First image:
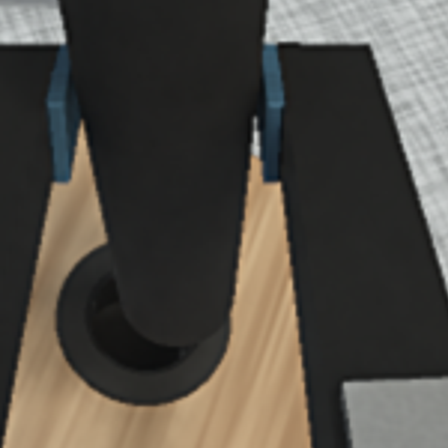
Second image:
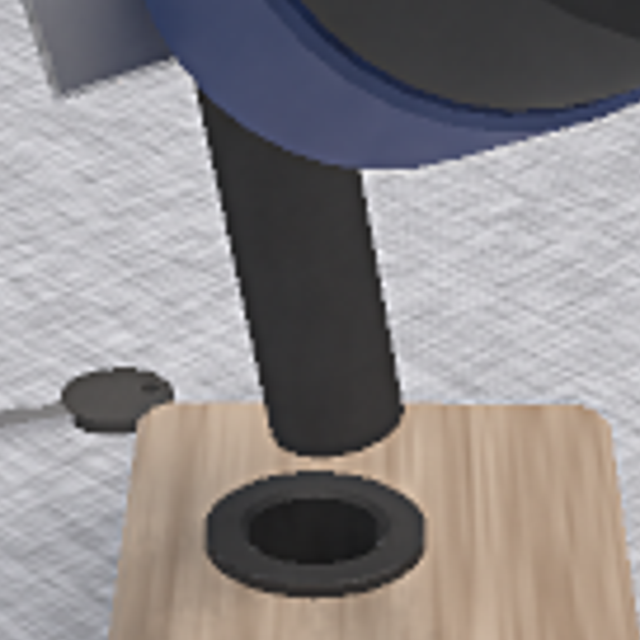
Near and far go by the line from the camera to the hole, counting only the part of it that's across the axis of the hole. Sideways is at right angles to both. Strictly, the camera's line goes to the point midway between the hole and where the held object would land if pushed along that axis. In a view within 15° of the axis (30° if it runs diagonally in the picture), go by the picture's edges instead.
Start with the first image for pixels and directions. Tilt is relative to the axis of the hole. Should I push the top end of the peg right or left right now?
Right

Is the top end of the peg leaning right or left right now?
Left

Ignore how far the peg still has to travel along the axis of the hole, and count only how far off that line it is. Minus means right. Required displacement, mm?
3.7 mm

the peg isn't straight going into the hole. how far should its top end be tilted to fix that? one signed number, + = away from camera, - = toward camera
+5°

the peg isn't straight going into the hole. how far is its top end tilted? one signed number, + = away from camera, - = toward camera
-5°

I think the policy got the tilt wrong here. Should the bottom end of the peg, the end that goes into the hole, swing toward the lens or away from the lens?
toward
